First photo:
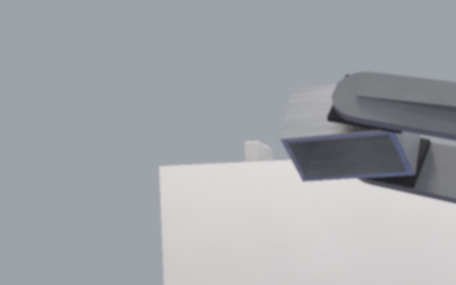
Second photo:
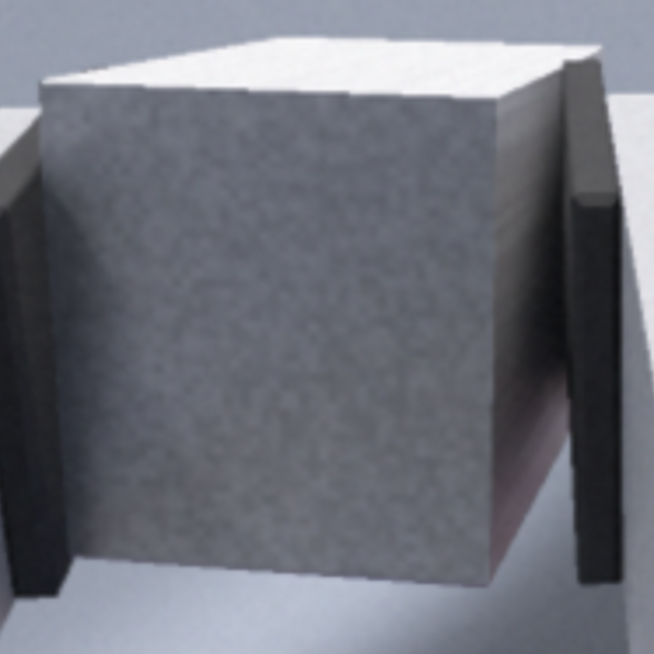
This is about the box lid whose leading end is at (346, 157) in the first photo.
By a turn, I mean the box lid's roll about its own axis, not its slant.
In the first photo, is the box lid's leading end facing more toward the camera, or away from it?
toward
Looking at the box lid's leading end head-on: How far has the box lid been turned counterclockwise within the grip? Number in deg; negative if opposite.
9
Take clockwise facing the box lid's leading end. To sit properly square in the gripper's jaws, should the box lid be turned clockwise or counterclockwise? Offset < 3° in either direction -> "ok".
clockwise
